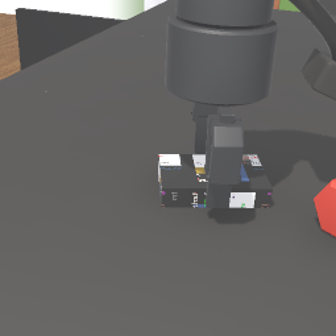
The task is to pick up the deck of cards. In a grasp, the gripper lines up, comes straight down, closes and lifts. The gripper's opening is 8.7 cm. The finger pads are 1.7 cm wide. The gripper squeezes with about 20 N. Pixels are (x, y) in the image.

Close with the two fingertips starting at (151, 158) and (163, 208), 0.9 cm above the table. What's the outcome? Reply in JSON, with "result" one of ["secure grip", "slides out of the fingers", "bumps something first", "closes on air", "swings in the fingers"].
{"result": "secure grip"}
